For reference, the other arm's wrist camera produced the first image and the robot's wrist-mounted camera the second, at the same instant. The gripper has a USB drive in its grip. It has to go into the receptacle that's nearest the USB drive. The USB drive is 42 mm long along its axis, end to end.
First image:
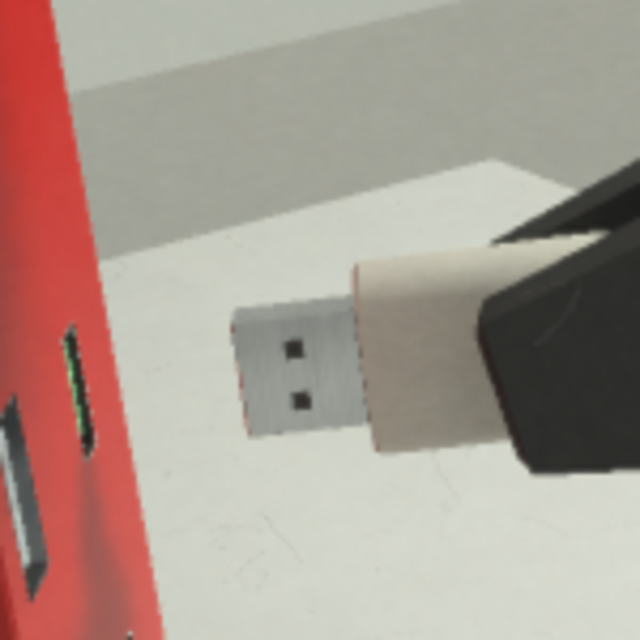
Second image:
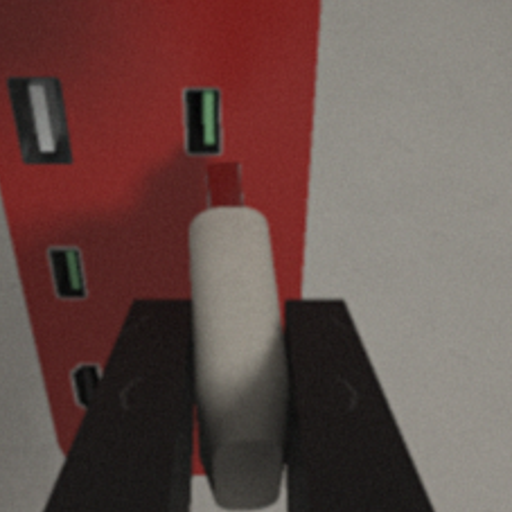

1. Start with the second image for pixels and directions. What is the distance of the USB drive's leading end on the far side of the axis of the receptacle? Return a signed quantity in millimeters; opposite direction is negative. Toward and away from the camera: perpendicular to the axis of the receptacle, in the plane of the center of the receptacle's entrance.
0.7
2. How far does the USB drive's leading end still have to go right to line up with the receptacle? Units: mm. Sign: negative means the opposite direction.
-3.4
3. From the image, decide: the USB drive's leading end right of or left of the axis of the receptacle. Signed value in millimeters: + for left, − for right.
-3.4
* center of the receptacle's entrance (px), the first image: (79, 392)
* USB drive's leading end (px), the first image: (240, 373)
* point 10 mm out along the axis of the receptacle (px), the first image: (180, 383)
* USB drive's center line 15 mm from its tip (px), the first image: (394, 355)
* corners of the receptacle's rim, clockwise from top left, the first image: (73, 322), (95, 441), (85, 462), (62, 340)
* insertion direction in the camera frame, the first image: [-0.98, 0.09, 0.19]
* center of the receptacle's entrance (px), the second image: (202, 122)
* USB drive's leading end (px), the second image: (223, 194)
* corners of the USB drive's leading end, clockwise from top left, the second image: (206, 162), (239, 160), (239, 224), (208, 225)
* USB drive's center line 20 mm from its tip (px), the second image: (232, 305)
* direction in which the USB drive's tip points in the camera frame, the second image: [-0.07, -0.61, 0.79]
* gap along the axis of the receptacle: 15.3 mm
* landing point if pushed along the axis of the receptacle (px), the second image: (224, 126)
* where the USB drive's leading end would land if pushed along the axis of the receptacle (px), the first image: (87, 387)
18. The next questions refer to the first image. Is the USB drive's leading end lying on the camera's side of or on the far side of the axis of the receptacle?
far side
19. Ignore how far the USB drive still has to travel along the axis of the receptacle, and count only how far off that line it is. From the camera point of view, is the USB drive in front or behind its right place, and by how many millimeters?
Behind, 3.4 mm
